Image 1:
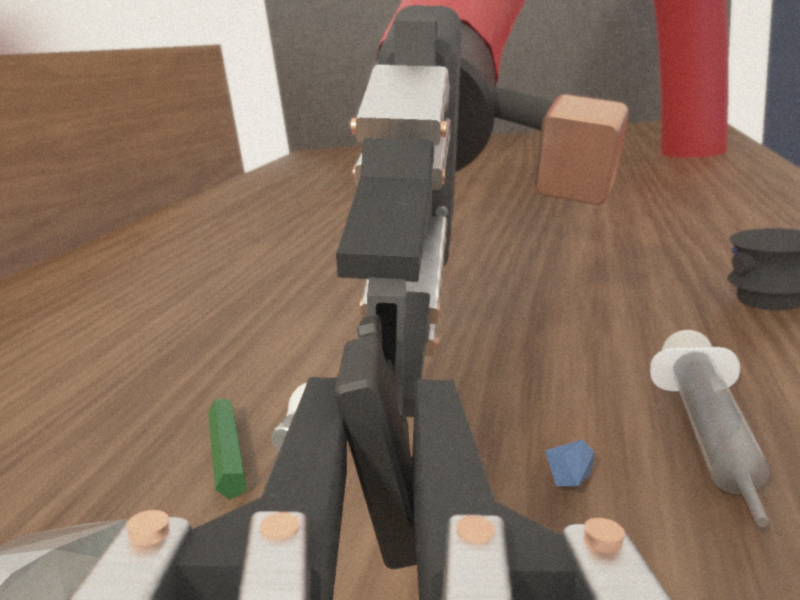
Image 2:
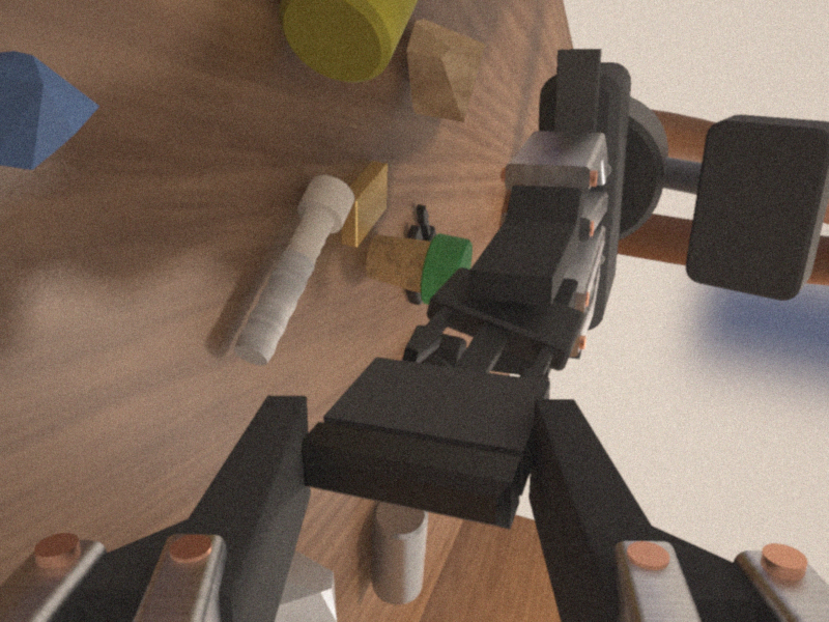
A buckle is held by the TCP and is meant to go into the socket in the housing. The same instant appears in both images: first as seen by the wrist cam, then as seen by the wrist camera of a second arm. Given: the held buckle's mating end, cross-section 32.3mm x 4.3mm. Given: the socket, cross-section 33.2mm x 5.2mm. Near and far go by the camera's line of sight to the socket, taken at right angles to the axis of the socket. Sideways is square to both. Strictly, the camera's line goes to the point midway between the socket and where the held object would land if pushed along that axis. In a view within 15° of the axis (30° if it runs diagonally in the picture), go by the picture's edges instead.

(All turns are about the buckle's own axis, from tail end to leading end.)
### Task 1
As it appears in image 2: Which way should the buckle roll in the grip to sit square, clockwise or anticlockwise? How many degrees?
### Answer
anticlockwise, 16 degrees

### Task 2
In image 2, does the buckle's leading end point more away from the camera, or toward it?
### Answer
toward

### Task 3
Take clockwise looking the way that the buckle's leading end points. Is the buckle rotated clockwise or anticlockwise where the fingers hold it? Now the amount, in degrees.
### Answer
anticlockwise, 16 degrees

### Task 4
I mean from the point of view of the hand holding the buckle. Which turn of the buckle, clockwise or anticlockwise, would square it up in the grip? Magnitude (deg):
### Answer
clockwise, 16 degrees
